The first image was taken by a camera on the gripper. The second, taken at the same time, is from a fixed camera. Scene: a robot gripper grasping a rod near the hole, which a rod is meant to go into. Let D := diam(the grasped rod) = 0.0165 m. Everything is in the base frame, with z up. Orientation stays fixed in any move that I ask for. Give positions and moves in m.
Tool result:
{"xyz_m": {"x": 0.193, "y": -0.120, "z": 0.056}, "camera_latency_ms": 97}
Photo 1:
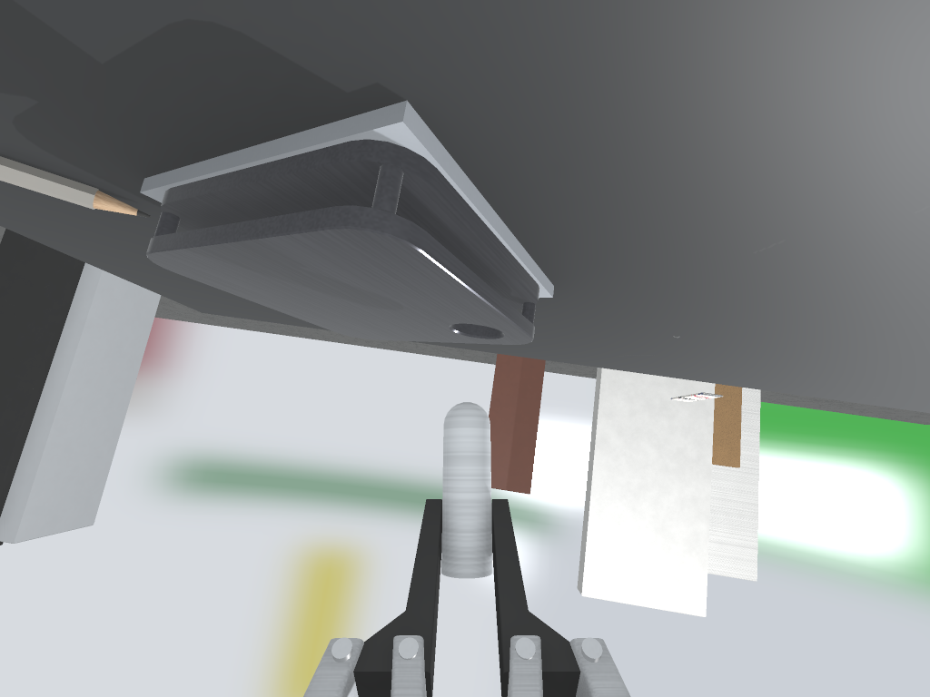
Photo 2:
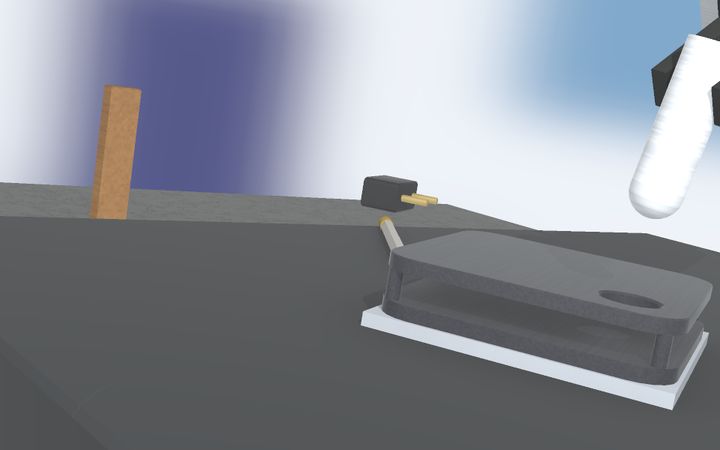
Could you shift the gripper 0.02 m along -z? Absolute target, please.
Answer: {"x": 0.193, "y": -0.120, "z": 0.036}

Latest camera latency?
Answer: 97 ms
